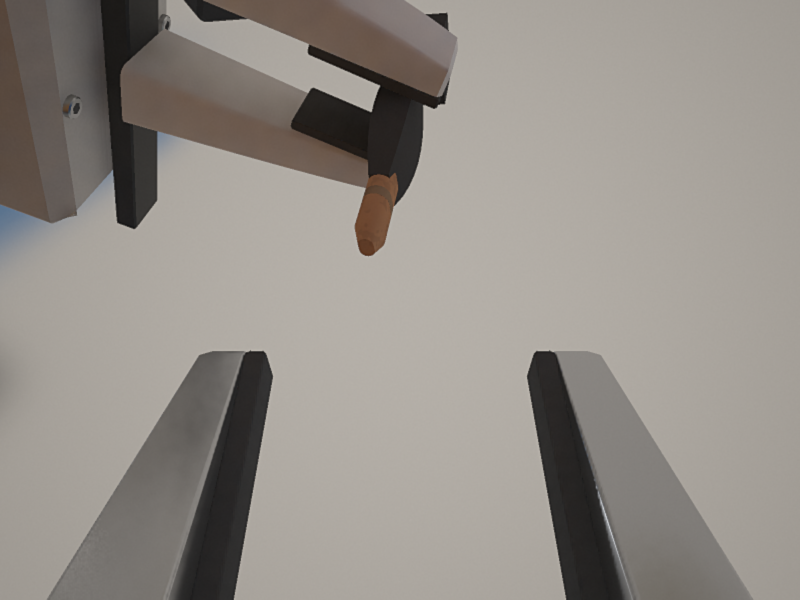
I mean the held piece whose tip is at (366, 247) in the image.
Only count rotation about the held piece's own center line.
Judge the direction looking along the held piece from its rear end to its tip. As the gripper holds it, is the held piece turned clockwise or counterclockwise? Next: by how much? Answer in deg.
27° clockwise
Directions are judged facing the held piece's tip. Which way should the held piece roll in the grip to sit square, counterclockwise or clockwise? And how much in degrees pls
27° clockwise
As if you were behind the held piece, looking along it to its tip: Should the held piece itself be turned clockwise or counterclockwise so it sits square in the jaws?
Counterclockwise
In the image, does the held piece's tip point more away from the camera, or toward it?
Toward
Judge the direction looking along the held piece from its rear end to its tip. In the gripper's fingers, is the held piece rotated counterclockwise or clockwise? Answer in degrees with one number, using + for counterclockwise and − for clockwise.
-27
